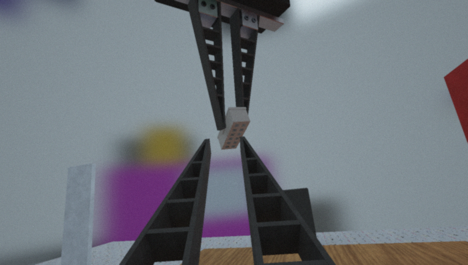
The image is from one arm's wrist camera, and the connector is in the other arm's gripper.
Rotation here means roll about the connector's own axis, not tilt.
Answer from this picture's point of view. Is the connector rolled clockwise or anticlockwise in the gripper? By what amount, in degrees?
8° anticlockwise
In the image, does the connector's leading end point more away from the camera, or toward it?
toward
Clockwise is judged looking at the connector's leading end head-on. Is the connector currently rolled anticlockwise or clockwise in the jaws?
anticlockwise
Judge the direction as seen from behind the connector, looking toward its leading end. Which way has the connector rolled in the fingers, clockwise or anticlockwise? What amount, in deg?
8° clockwise
